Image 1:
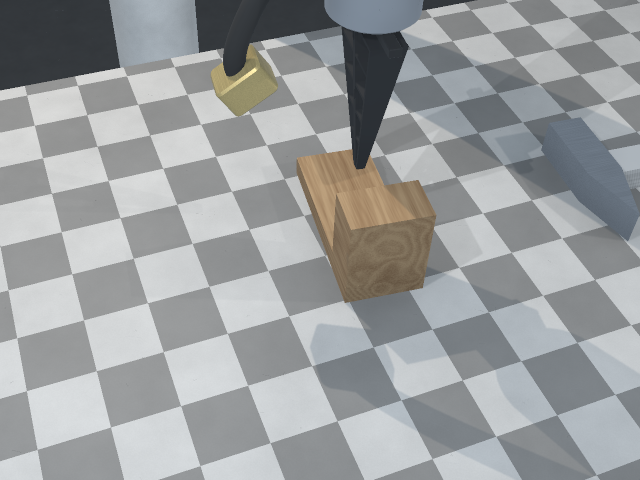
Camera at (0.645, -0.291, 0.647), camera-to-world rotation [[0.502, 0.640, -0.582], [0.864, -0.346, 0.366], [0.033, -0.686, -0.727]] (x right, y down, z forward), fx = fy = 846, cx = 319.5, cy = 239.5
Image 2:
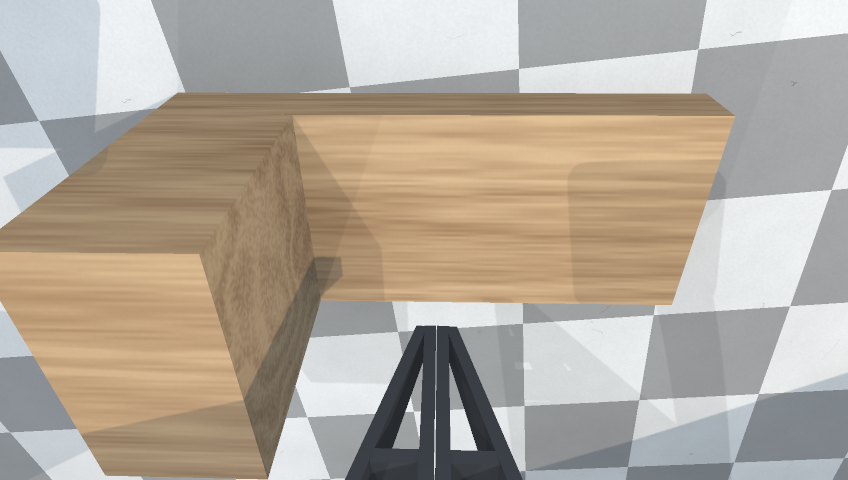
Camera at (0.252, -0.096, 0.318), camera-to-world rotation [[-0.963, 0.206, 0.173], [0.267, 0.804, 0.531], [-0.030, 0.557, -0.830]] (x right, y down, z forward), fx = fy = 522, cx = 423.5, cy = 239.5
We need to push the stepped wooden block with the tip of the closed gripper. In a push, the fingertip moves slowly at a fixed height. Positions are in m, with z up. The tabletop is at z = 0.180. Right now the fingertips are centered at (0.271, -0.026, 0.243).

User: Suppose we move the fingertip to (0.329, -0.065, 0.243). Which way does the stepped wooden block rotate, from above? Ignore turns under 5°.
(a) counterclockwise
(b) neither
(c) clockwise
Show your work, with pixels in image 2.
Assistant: The push goes from (436, 337) to (61, 239).
In image 2, it goes mostly left.
The center of mass is at (340, 237). Projected to the push's height, it's at (309, 341).
The push's line passes above the center of mass.
Pushing left, above the center of mass, turns it counterclockwise.
Answer: a

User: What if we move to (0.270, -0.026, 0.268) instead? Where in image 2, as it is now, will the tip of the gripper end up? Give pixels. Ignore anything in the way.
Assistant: (441, 451)

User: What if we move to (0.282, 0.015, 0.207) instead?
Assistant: (438, 352)

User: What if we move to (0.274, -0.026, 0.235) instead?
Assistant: (423, 312)

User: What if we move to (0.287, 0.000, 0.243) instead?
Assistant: (399, 428)

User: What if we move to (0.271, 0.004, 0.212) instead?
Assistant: (465, 335)

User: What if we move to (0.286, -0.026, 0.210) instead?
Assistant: (379, 255)

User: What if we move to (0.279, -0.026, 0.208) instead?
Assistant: (409, 245)
